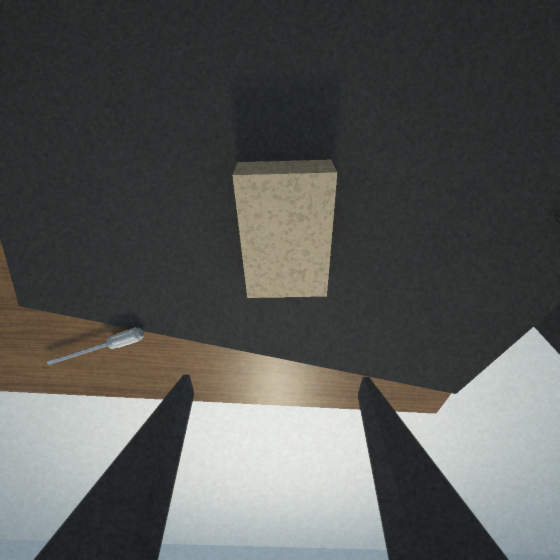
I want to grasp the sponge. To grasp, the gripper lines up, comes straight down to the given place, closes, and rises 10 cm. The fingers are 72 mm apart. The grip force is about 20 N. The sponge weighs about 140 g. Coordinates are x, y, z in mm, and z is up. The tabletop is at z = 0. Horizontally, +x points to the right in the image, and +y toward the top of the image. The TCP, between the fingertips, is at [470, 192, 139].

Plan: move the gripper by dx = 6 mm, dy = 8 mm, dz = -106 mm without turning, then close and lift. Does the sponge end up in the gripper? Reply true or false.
false

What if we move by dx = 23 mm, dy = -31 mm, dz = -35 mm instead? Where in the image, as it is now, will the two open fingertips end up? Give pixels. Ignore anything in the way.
[255, 362] and [379, 364]

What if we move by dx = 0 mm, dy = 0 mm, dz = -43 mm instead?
[210, 313] and [343, 315]

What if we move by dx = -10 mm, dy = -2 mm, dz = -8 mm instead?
[175, 370] and [333, 372]

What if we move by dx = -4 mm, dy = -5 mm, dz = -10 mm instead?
[190, 371] and [345, 373]

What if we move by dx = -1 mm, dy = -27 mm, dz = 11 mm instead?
[194, 440] and [354, 442]

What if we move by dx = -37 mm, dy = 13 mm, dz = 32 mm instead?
[44, 447] and [270, 449]

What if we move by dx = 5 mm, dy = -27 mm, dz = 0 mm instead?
[212, 416] and [362, 418]

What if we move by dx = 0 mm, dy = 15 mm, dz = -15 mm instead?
[193, 332] and [358, 334]
